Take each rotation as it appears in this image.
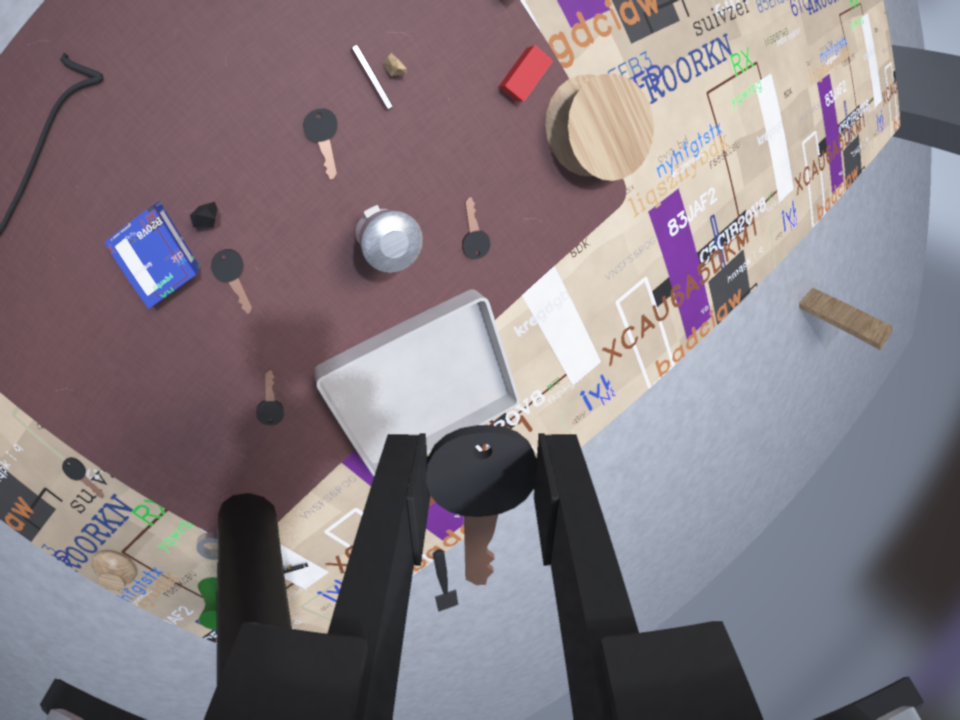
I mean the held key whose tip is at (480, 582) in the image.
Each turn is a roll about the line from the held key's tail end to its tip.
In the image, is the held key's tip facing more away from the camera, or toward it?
away

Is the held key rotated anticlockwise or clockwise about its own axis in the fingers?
anticlockwise
